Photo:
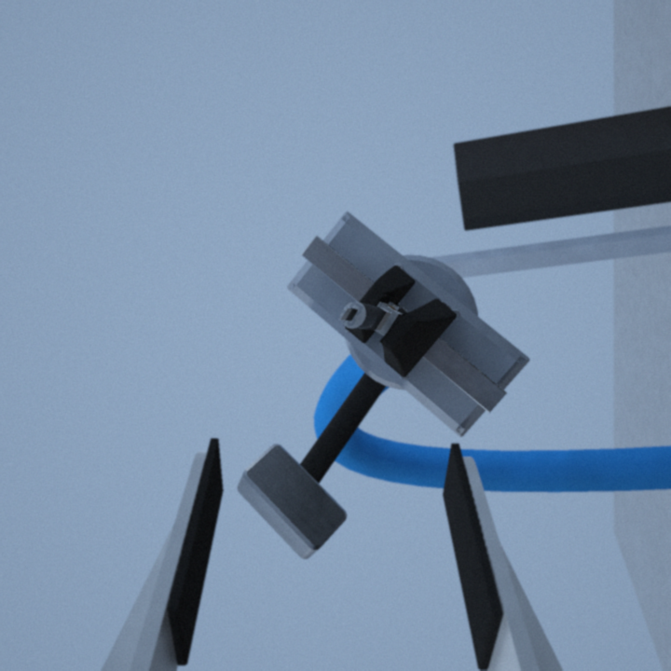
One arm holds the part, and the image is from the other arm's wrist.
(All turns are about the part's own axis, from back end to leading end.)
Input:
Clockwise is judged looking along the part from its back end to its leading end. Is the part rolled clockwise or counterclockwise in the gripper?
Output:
Clockwise
